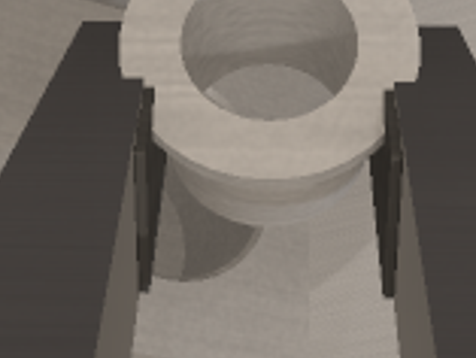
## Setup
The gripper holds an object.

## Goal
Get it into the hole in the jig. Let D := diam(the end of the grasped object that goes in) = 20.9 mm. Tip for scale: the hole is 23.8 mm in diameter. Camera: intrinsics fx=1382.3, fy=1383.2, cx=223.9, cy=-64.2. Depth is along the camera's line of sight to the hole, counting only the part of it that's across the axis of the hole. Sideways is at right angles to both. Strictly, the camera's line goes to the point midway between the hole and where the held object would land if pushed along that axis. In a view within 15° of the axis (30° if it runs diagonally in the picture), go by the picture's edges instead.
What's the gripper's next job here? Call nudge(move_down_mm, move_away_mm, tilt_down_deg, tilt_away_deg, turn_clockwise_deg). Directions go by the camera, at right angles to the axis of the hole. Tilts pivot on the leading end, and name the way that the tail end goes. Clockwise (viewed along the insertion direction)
nudge(-3.9, -3.7, 21, 20, 0)

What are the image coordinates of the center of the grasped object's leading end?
(268, 133)

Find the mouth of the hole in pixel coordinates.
(169, 169)

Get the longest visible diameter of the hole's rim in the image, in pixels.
217

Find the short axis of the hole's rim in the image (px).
178

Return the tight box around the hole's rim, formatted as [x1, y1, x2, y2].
[69, 72, 263, 275]

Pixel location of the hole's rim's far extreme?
(234, 115)

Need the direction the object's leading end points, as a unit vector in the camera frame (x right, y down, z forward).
[0.02, 0.58, 0.82]

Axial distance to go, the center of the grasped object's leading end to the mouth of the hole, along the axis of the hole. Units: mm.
13 mm

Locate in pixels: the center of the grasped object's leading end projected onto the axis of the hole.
(222, 123)

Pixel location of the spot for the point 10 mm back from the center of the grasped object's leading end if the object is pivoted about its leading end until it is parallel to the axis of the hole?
(316, 92)

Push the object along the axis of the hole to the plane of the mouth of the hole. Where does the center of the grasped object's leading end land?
(213, 179)
